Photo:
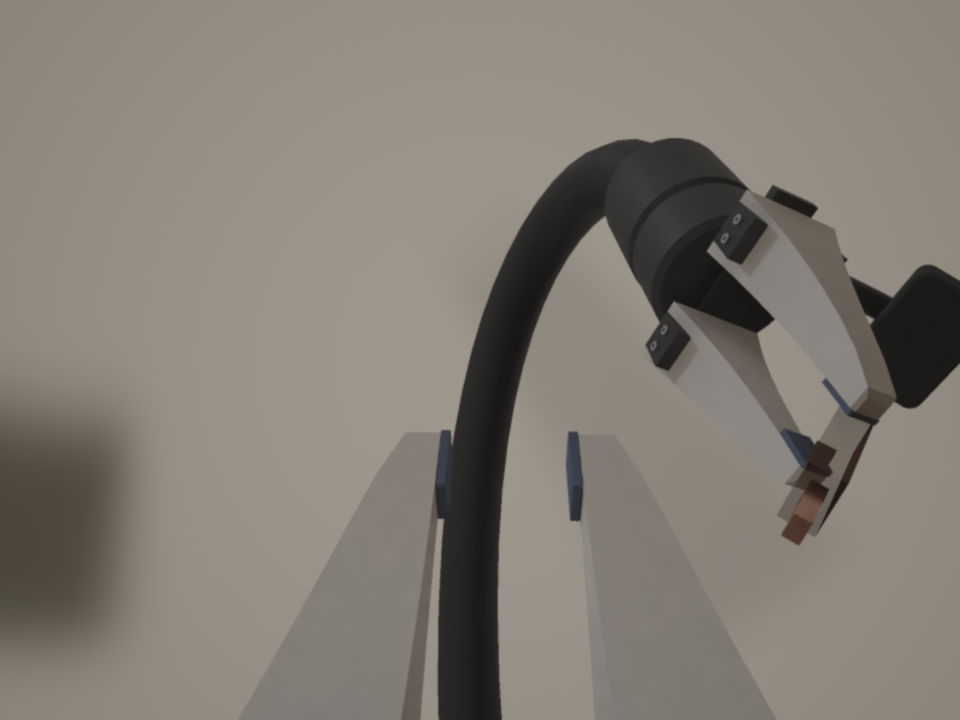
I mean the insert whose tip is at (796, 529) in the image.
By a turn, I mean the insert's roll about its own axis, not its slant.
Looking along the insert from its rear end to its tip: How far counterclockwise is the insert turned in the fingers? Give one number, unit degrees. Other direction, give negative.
-9

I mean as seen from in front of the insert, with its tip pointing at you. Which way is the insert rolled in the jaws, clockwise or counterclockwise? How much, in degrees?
counterclockwise, 9 degrees

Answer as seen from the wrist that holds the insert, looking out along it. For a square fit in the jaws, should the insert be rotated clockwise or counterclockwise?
counterclockwise
